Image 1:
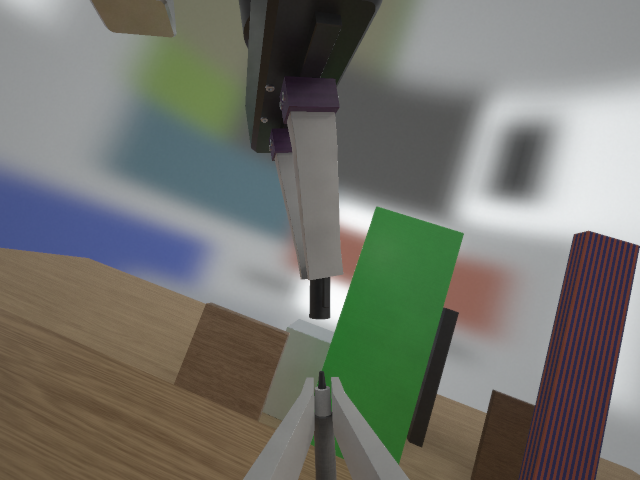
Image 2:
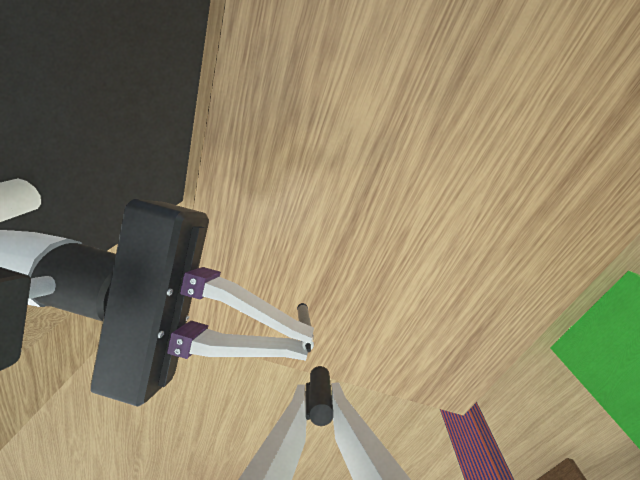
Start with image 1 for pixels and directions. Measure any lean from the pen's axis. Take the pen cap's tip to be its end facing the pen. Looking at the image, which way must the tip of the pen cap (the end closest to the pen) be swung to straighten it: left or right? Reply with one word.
right

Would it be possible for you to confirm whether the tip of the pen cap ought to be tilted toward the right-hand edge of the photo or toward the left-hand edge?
It ought to be tilted toward the right-hand edge.

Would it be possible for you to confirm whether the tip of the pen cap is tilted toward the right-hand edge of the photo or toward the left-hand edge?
It is tilted toward the left-hand edge.

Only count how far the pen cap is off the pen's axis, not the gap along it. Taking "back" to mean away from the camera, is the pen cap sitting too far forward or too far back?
too far back

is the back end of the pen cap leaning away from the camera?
no

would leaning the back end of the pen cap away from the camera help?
yes

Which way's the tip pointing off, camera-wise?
Away from the camera.
